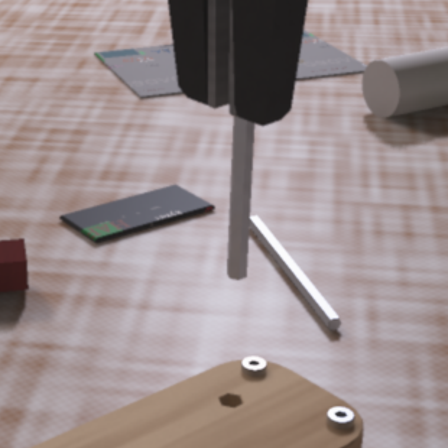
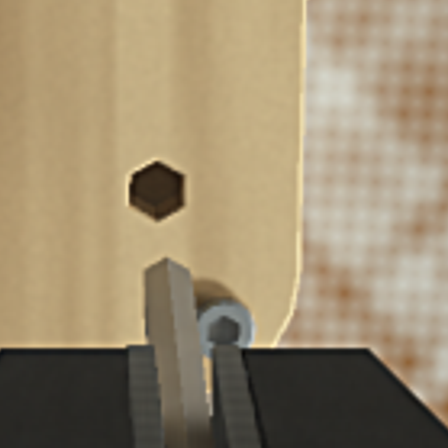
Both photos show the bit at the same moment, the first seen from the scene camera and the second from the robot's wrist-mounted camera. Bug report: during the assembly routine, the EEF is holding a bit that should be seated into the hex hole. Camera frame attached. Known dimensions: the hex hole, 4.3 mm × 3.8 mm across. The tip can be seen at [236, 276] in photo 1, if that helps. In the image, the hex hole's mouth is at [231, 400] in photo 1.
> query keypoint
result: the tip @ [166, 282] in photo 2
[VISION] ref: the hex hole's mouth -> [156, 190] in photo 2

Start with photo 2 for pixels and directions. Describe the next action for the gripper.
It's lined up and straight, so push it straight in.
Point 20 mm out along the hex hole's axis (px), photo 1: [235, 298]
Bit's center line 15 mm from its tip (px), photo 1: [240, 191]
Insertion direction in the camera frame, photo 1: [0.02, 0.89, 0.45]
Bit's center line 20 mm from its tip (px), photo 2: [176, 377]
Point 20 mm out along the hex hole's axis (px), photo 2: [164, 263]
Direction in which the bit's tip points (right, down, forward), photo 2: [0.00, -0.31, 0.95]
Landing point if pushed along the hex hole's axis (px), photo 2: [156, 193]
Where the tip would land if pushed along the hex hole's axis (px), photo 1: [231, 400]
